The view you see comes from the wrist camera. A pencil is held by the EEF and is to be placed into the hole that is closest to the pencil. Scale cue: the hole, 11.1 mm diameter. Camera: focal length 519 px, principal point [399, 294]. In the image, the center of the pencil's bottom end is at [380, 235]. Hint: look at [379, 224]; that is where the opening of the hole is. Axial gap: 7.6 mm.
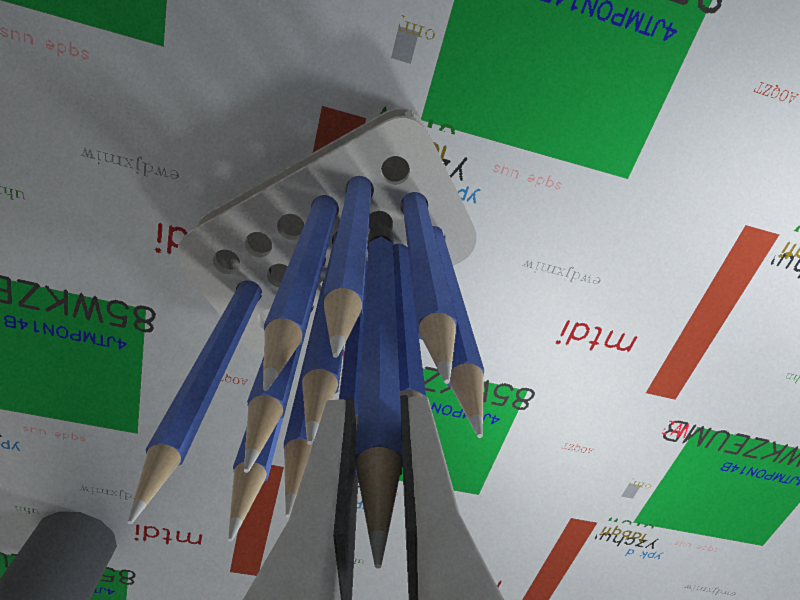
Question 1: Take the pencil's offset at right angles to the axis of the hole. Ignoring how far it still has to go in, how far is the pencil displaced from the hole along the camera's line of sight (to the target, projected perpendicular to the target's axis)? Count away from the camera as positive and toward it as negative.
+2.2 mm

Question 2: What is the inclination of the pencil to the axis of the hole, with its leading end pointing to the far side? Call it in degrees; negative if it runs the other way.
0
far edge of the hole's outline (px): [379, 237]
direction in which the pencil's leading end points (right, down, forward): [-0.03, -0.45, 0.89]
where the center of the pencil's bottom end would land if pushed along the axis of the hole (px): [380, 229]
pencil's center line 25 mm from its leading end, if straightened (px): [380, 260]
